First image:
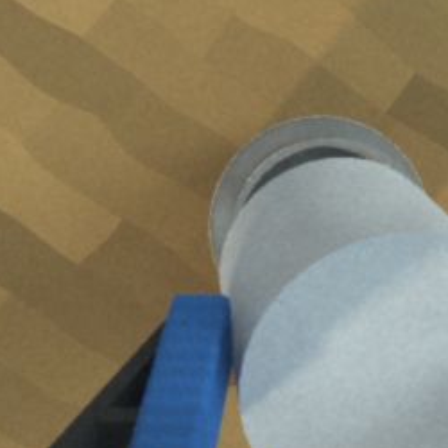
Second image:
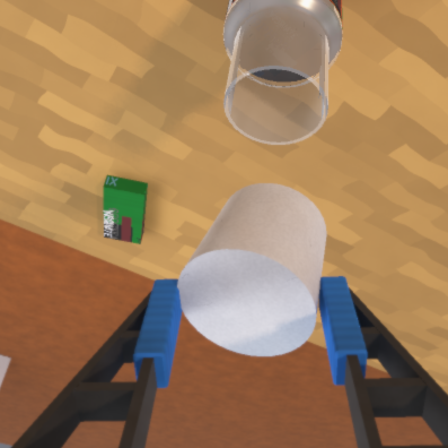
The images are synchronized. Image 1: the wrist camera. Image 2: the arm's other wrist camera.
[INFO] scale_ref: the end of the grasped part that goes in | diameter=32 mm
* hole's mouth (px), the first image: (331, 239)
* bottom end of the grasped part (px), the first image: (334, 266)
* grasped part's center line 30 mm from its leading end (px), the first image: (393, 375)
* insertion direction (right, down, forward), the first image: [-0.10, 0.03, 0.99]
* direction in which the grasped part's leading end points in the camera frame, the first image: [-0.25, -0.28, 0.93]
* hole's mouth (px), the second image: (275, 108)
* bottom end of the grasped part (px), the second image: (273, 229)
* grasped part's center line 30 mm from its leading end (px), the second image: (245, 303)
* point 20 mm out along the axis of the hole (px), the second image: (271, 151)
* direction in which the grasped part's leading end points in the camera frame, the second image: [0.25, -0.54, 0.80]
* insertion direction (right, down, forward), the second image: [0.09, -0.78, 0.62]
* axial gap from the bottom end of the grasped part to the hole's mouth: 0.0498 m
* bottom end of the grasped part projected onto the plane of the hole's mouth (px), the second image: (283, 108)
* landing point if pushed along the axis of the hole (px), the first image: (316, 239)
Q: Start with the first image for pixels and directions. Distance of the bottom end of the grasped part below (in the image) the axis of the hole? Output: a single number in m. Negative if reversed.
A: 0.0000
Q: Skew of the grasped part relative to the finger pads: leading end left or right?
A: left
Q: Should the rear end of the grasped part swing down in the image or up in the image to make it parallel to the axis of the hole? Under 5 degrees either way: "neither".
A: up
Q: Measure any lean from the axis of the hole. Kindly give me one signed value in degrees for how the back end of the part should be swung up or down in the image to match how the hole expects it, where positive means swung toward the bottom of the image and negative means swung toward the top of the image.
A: -17.6°
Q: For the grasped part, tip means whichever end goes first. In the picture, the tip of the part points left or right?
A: left
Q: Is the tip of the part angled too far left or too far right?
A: Too far left
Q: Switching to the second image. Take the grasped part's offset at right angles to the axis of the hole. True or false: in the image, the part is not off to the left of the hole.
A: True
